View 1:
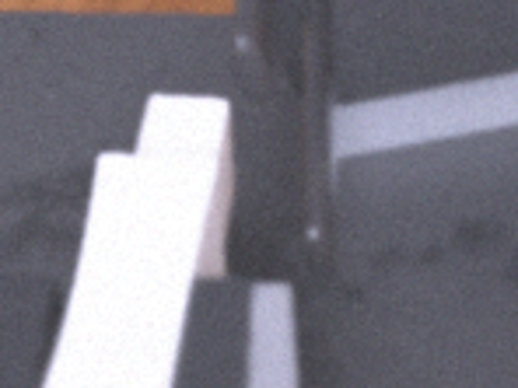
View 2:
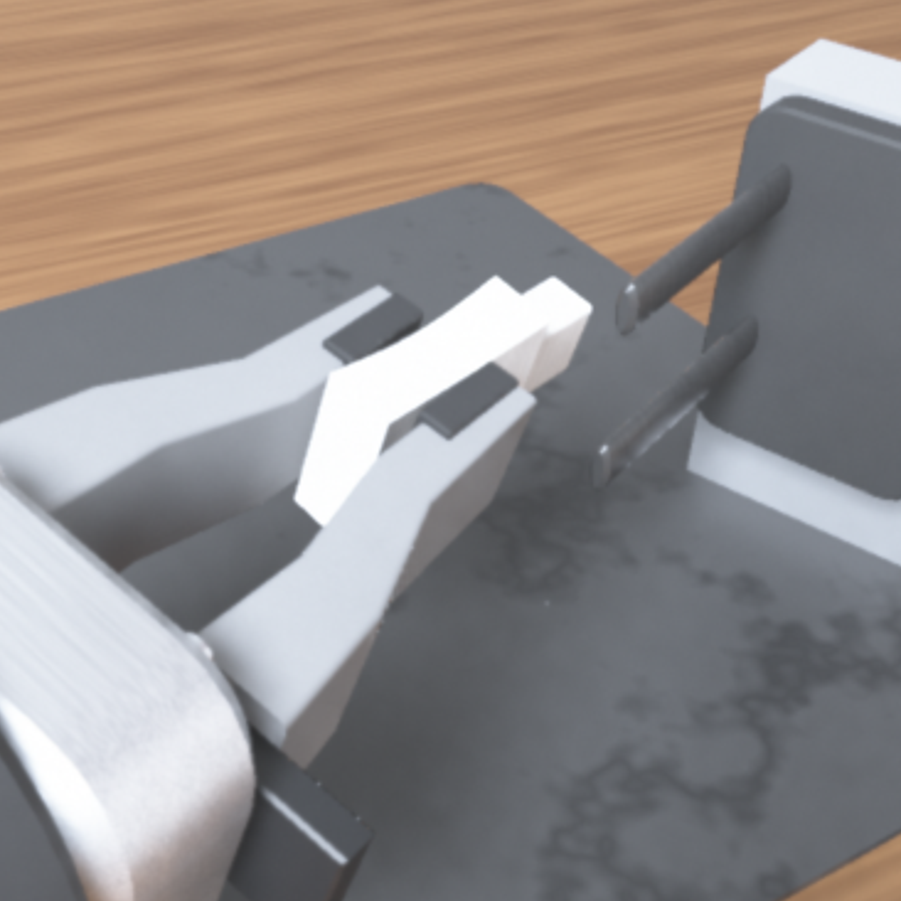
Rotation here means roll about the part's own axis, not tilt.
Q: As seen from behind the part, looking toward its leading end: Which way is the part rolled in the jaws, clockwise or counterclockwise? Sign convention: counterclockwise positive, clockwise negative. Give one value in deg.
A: 0
